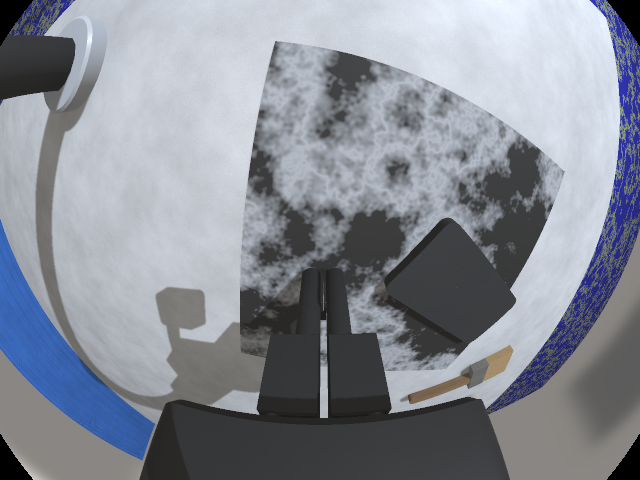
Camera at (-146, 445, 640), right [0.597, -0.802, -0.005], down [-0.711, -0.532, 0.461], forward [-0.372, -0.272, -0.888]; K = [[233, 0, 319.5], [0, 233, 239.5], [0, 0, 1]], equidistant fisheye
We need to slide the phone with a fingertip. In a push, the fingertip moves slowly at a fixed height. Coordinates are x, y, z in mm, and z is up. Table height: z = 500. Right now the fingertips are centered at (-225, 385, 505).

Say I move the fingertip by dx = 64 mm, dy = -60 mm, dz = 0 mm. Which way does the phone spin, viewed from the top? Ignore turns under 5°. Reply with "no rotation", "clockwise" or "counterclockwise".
clockwise

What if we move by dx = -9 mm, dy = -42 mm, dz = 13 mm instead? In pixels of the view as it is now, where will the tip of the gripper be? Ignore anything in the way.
(359, 319)

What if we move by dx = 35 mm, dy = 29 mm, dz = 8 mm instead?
(319, 222)

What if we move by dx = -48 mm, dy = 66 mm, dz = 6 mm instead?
(213, 278)
